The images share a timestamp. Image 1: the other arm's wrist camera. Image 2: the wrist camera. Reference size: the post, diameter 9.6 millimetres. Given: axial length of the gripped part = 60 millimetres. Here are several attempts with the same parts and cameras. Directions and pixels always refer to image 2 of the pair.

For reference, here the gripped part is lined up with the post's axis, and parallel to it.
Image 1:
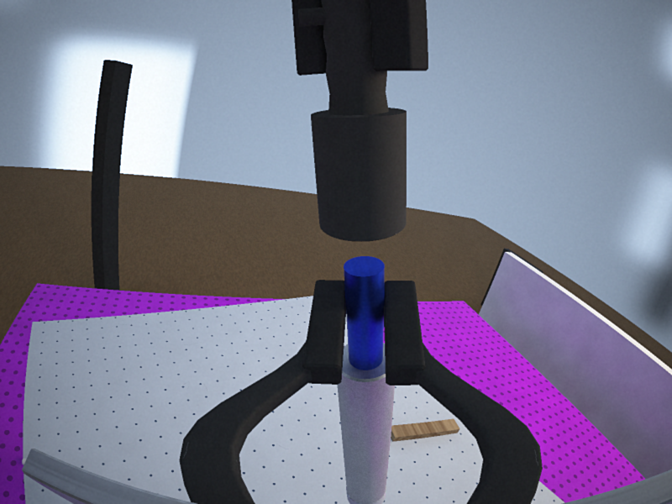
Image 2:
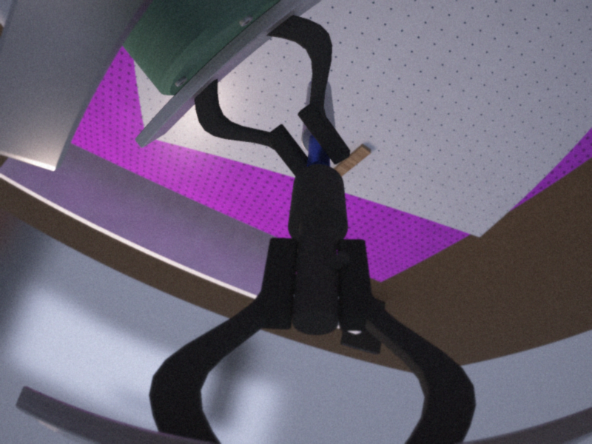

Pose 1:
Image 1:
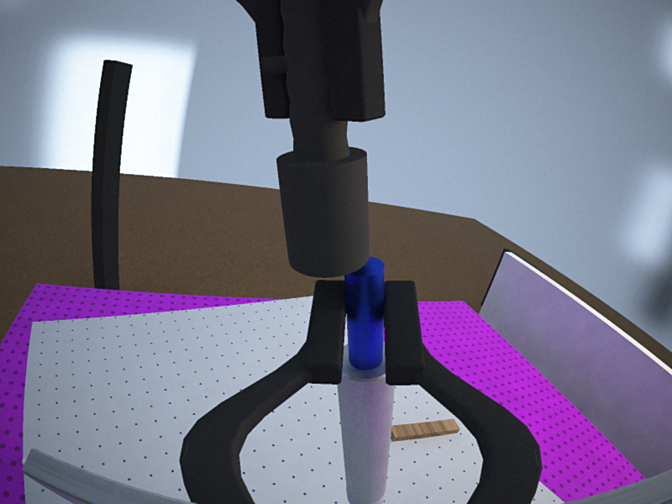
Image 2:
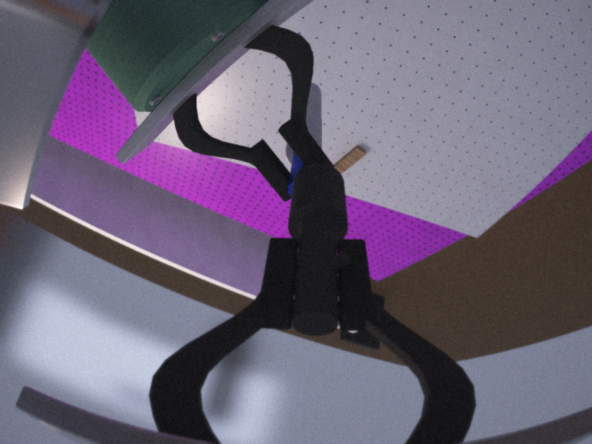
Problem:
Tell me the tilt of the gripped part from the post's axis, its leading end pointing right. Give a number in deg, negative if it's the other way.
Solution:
+0.1
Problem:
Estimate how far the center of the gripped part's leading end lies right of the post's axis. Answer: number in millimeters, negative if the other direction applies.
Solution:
+7.0
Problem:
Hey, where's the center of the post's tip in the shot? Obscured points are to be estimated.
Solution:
(300, 190)
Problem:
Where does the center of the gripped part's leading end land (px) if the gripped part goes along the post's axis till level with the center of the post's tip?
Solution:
(318, 181)

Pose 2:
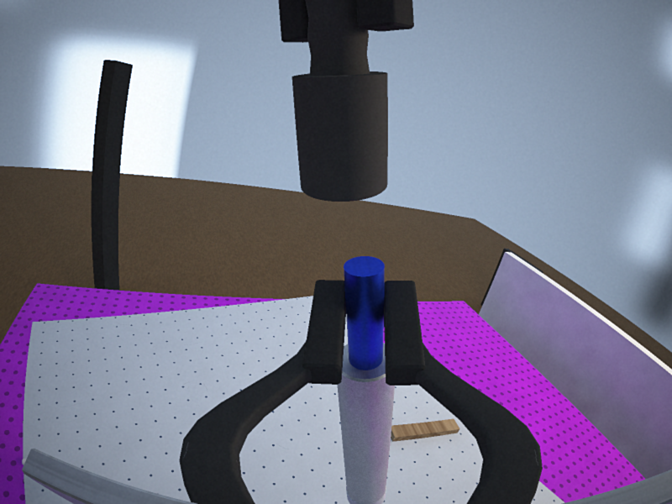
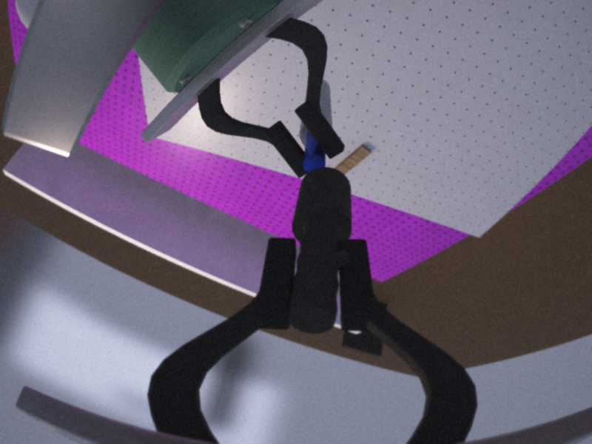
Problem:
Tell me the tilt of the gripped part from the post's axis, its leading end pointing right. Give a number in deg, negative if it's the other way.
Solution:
+2.8
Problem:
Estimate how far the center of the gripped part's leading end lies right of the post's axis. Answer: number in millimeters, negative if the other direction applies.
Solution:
+4.9
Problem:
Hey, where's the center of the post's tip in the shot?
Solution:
(314, 164)
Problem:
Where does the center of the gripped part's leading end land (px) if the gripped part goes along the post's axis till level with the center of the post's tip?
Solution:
(325, 164)
